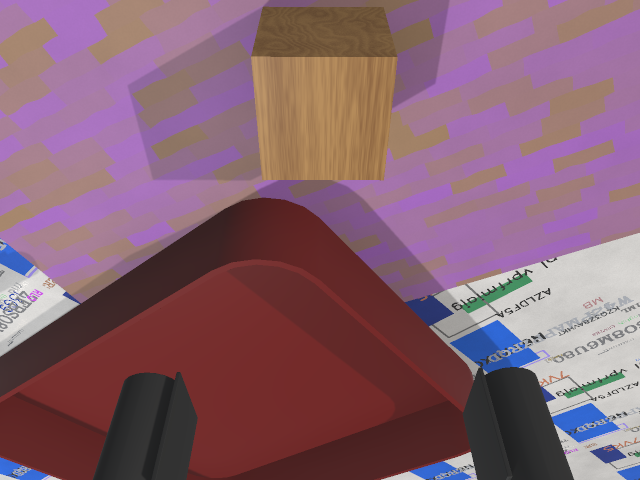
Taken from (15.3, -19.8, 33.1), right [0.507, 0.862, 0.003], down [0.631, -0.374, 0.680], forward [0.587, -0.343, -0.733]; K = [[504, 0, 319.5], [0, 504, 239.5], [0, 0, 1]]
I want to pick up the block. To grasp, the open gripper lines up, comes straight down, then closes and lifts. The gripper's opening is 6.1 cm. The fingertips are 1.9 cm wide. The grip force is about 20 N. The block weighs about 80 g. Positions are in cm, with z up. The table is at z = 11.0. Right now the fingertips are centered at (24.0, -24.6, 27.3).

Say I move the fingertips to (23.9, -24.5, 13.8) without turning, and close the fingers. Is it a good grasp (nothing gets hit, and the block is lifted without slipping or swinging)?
Yes
